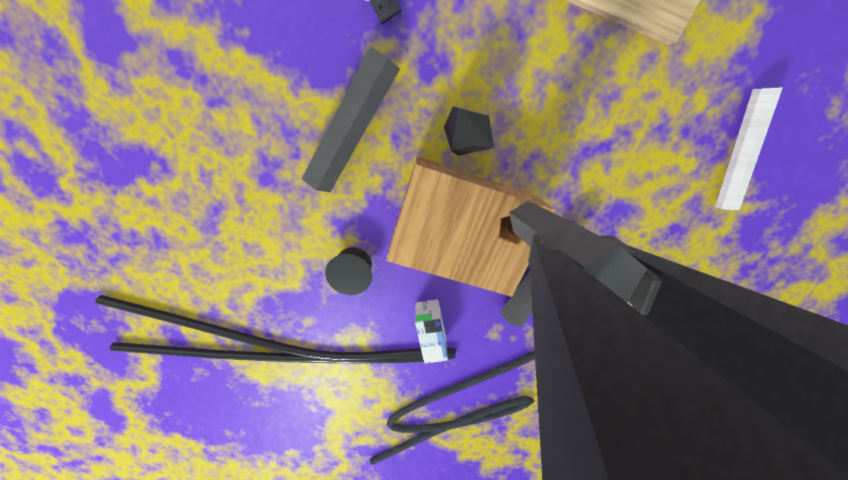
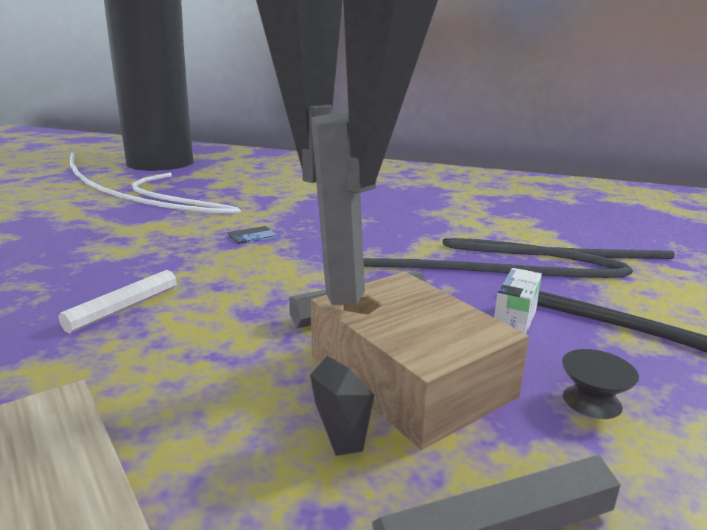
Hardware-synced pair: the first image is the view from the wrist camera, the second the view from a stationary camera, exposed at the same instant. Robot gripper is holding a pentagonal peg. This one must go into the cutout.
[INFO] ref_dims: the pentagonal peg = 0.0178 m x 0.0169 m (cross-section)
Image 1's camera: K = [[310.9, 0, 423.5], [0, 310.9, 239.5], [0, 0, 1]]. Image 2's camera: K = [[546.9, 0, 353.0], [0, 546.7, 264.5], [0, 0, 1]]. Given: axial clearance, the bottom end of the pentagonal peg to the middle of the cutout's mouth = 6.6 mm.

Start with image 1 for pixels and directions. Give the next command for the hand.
Swing the pentagonal peg's rear end 6 deg down in the image, pivoting on its leading end. Turn it 16 deg clockwise, as seen from its rear end. Move the pentagonal peg 2.9 mm left and 8.1 mm down in the image. Then slide it straight in.
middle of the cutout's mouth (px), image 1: (514, 228)
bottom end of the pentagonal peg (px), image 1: (525, 218)
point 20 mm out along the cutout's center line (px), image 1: (525, 242)
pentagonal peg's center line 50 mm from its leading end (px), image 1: (567, 246)
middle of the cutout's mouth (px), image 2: (360, 304)
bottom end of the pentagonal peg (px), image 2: (344, 295)
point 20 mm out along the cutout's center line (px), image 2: (361, 264)
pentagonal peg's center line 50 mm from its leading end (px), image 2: (338, 190)
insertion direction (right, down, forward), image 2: [-0.02, 0.92, 0.39]
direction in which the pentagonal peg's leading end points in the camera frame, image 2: [0.05, 0.88, 0.48]
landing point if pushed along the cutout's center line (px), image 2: (344, 308)
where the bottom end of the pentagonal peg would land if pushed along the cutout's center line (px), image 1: (521, 214)
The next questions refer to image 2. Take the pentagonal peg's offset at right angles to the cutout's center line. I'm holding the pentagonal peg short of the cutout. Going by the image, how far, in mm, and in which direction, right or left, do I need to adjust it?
7.1 mm, right
